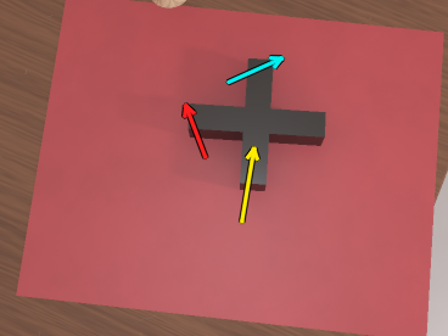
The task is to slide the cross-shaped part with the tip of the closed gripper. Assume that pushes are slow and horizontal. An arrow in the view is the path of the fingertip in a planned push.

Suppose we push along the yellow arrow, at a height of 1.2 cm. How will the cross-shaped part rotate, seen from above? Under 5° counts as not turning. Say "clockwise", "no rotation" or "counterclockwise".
no rotation
